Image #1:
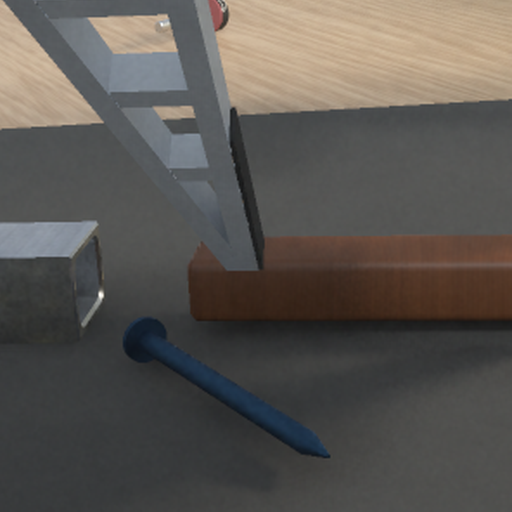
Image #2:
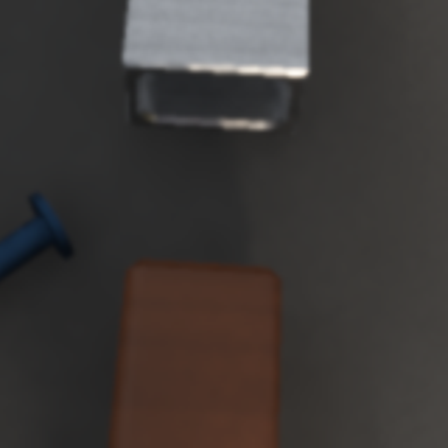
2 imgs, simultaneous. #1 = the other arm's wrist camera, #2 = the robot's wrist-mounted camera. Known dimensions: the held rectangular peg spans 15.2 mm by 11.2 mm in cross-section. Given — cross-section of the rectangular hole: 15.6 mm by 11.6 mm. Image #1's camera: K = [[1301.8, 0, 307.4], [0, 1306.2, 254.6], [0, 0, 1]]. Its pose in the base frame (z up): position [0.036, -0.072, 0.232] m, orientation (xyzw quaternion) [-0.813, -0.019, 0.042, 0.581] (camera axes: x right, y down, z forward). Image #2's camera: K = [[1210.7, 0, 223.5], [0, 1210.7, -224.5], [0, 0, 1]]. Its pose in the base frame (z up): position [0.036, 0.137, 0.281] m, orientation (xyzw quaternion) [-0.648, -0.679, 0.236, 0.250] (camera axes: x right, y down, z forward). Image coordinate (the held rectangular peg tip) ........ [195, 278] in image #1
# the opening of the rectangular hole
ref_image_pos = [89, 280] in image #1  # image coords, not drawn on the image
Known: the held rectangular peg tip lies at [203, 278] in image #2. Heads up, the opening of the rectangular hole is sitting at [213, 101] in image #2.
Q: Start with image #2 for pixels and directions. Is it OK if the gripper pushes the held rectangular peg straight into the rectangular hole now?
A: Yes. It's lined up and straight, so push it straight in.
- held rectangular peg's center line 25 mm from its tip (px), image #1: [338, 277]
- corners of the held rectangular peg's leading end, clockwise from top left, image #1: [200, 241], [203, 289], [190, 316], [186, 266]
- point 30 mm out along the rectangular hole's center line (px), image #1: [258, 278]
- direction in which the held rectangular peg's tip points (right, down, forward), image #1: [-0.99, 0.01, 0.10]
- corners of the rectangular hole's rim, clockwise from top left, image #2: [141, 73], [287, 81], [280, 127], [143, 119]
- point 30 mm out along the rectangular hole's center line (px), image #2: [197, 400]
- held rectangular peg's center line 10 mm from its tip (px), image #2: [197, 387]
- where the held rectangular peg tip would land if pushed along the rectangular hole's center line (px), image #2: [213, 101]
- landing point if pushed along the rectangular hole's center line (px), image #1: [89, 279]
